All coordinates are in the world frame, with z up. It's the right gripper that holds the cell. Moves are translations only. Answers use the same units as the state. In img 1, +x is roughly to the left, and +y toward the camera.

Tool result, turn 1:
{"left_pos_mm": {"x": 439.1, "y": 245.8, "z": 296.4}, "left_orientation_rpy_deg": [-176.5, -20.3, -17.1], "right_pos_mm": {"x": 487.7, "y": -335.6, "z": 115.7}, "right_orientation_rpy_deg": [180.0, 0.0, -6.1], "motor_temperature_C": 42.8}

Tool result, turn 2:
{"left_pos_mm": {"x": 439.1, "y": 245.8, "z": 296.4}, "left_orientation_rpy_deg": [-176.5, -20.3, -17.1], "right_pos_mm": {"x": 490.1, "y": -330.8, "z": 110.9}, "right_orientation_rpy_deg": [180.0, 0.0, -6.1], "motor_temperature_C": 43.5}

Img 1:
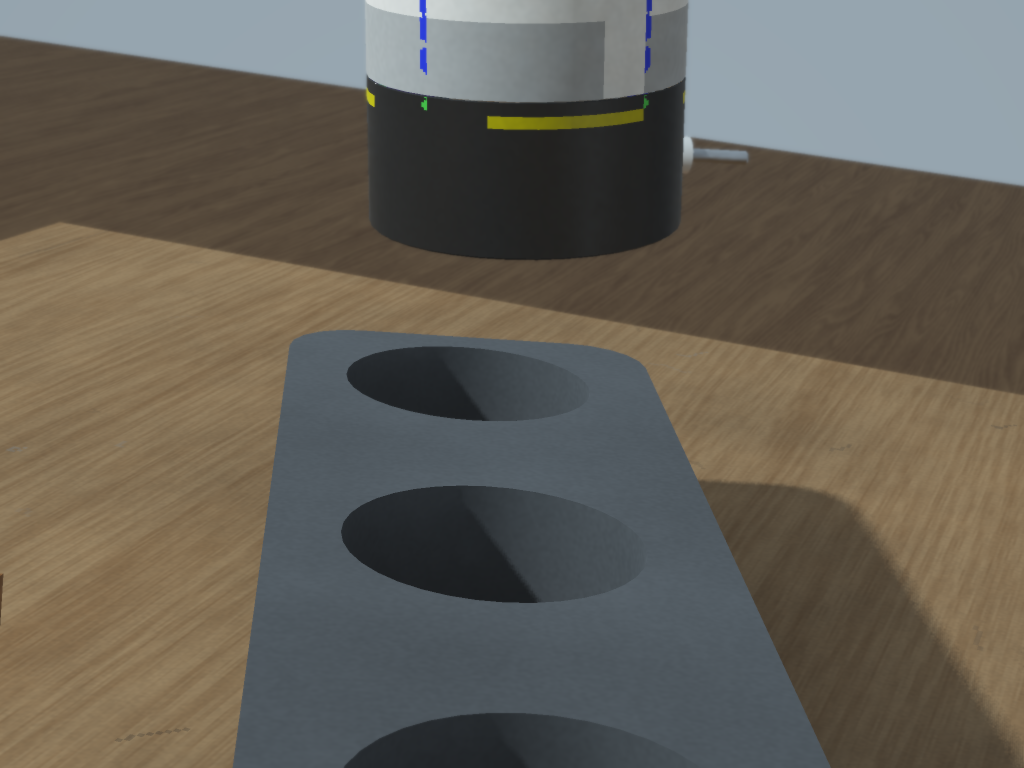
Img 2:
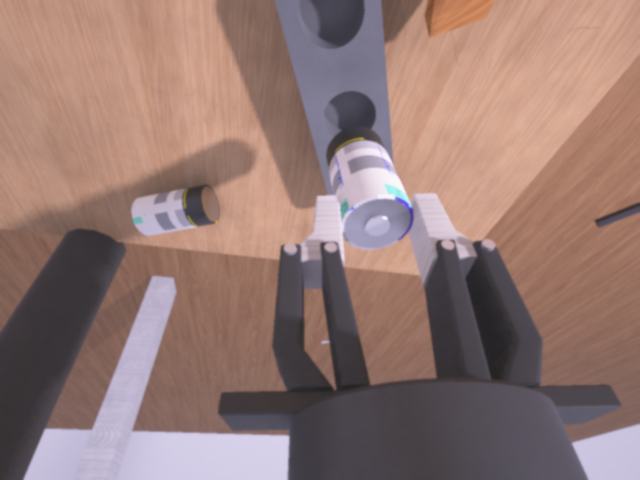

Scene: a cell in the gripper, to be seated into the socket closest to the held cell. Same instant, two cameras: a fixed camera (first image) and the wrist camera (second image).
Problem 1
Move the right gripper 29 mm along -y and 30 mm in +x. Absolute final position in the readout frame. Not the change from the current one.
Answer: {"x": 520.1, "y": -359.8, "z": 110.9}
